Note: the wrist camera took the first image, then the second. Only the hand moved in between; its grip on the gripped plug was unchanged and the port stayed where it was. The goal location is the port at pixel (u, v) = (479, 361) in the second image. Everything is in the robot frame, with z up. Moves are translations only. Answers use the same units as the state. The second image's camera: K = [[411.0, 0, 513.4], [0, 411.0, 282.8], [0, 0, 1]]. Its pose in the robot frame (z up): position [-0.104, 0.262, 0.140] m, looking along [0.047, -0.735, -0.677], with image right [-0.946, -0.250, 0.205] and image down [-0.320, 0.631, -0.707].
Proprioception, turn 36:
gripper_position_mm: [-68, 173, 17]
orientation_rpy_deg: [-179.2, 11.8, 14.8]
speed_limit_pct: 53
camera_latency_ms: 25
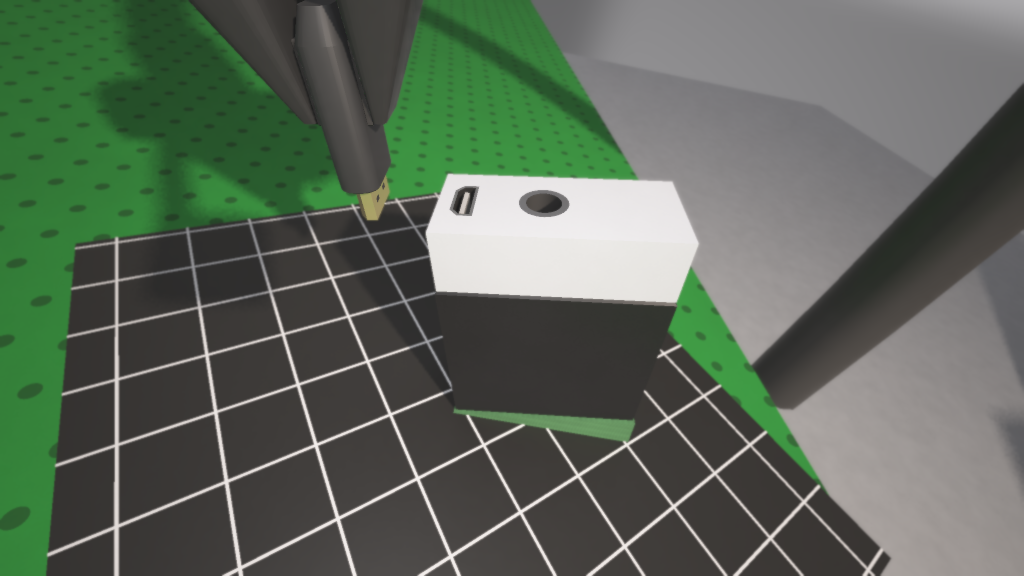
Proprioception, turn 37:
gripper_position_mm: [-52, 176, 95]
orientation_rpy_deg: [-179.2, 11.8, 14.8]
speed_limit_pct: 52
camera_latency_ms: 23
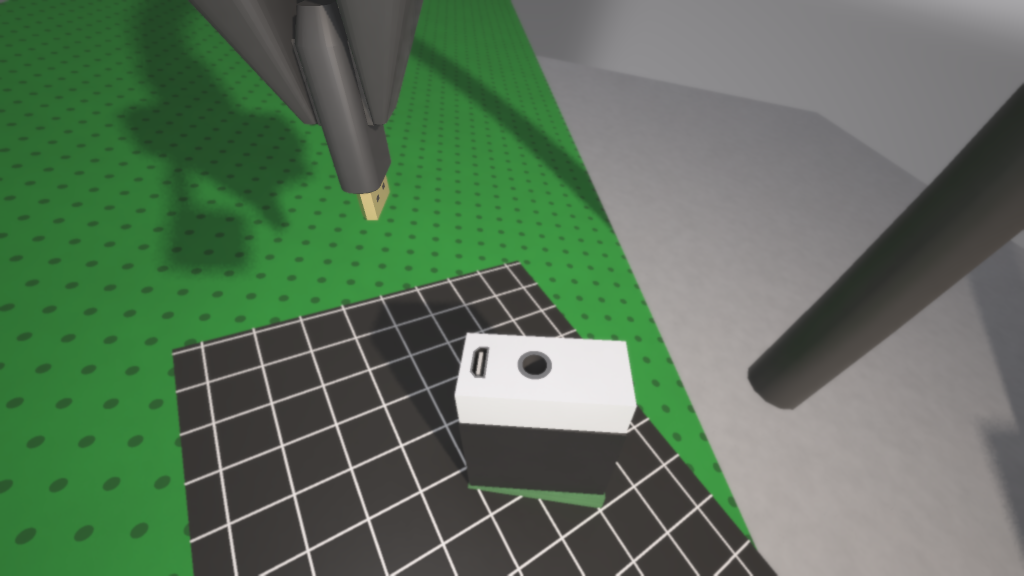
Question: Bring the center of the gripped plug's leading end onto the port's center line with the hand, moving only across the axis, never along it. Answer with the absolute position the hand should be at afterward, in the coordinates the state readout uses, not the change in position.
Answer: [-71, 161, 100]

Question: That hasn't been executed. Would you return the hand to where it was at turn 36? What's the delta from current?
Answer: [-16, -3, -78]

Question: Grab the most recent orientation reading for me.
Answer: [-179.2, 11.8, 14.8]
